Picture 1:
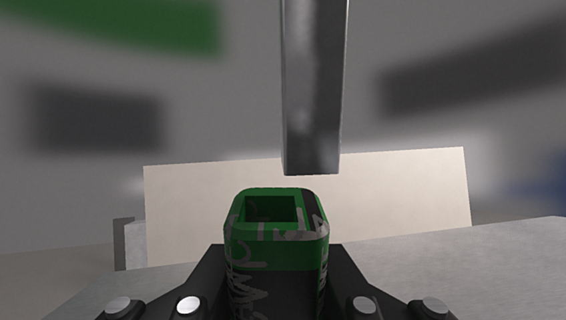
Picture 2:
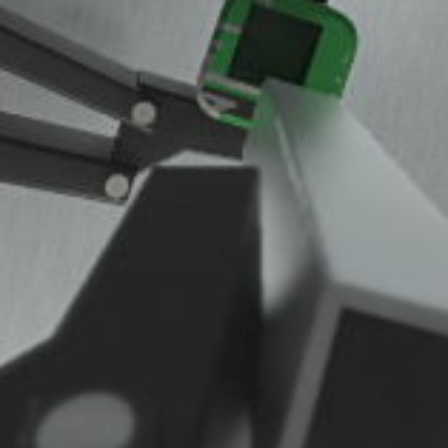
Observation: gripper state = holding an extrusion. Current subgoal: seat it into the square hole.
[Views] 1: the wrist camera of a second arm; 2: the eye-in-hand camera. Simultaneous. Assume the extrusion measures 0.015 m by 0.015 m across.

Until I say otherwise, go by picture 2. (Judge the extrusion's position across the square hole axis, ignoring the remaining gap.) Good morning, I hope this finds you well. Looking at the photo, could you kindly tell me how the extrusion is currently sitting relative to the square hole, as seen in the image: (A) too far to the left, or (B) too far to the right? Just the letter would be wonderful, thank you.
B
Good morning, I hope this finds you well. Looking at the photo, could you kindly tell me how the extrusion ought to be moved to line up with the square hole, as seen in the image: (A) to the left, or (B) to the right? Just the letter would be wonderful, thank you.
A
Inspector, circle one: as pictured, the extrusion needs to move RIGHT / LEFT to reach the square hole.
Left
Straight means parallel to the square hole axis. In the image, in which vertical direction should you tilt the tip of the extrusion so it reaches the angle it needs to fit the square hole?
Up
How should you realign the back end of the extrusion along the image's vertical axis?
Tilt it down
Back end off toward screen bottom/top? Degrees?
Toward screen top, 2°
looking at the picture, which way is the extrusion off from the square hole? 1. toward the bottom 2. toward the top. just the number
1
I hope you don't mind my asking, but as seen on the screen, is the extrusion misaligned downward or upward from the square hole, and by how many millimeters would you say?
Downward, 13 mm
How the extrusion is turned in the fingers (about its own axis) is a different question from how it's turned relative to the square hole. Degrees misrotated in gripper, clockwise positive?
+16°
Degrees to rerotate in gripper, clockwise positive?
-16°
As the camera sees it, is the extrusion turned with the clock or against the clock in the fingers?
with
